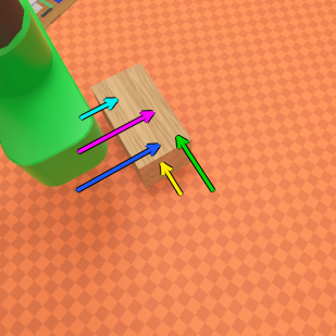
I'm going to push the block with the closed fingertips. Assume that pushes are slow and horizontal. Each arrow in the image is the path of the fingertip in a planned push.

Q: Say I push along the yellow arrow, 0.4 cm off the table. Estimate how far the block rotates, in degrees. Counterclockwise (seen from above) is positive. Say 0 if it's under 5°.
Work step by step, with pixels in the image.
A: The push goes from (180, 193) to (162, 164).
In the image, it goes mostly up.
The center of mass is at (143, 127). Projected to the push's height, it's at (146, 138).
The push's line passes through the center of mass.
Pushing up, through the center of mass, slides it with almost no turn.
Answer: 0
